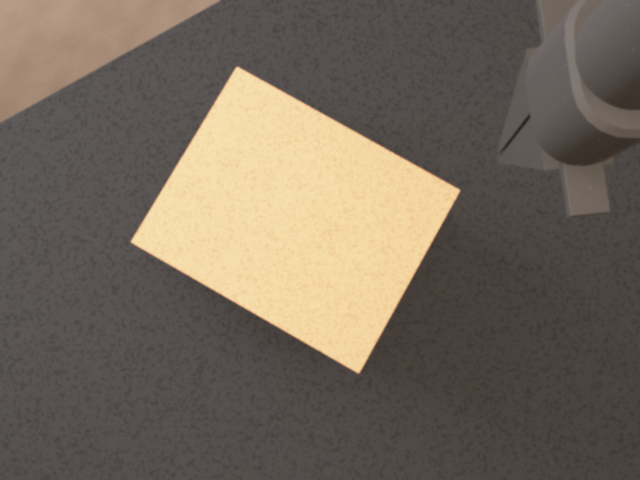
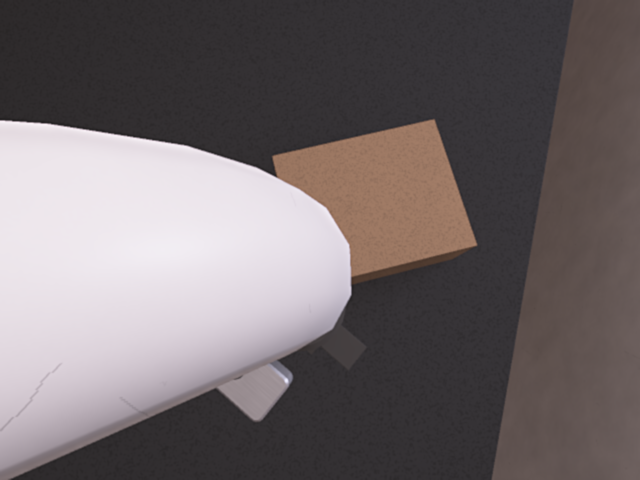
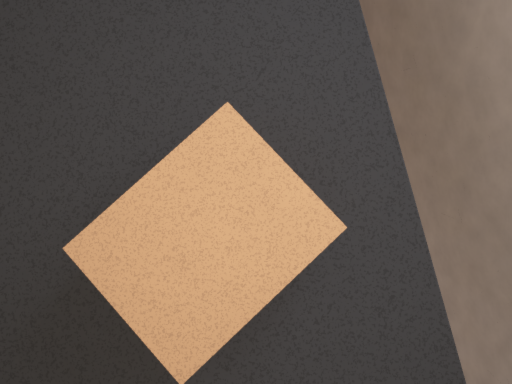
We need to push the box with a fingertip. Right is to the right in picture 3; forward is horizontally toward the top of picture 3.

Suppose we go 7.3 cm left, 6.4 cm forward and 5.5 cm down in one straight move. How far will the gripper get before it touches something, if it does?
All the way
